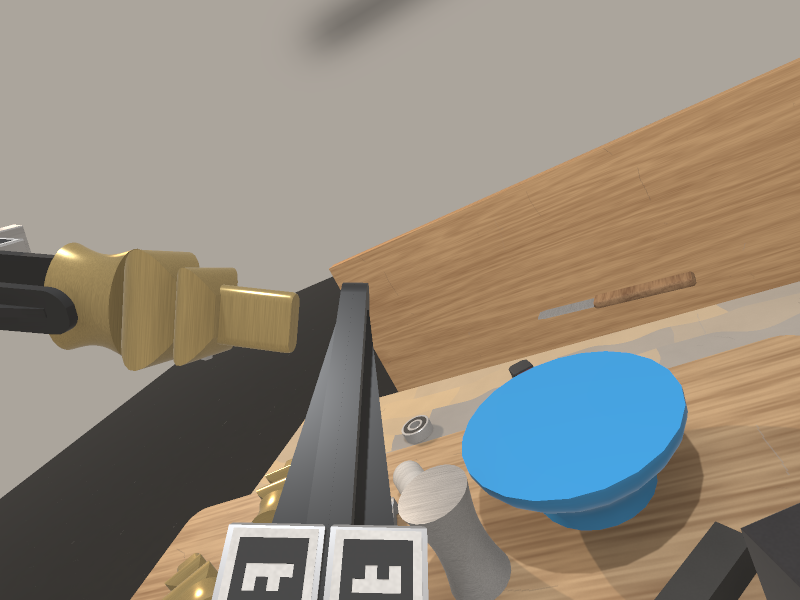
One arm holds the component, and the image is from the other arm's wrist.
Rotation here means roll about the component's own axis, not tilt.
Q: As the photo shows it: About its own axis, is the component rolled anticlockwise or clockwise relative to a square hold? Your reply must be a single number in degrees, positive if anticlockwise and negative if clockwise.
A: -19

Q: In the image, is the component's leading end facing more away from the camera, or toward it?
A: Toward
